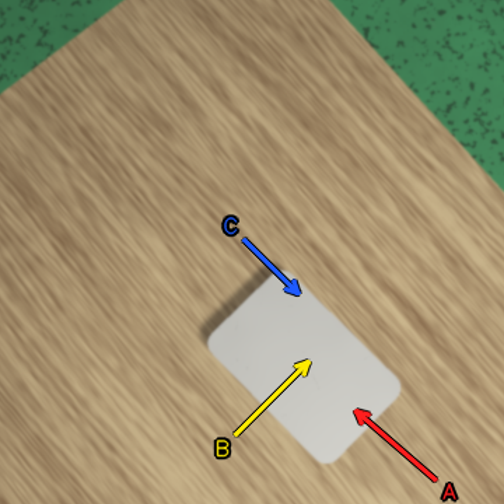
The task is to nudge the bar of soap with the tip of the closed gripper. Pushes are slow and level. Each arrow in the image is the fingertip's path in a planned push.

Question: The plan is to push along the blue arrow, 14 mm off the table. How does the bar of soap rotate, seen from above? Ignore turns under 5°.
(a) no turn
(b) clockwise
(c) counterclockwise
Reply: b
